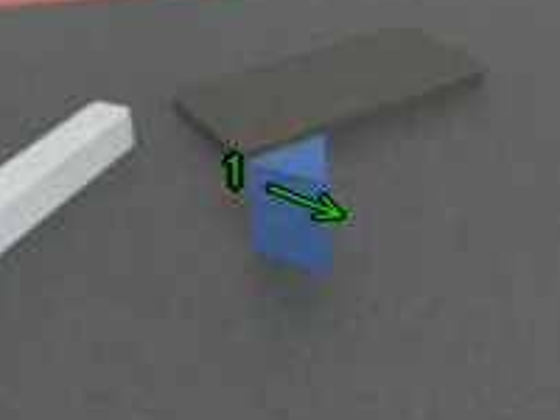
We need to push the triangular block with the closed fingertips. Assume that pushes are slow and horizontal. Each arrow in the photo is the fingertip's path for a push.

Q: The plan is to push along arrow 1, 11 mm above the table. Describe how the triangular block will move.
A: It slides, and turns clockwise by about 55° (seen from above).
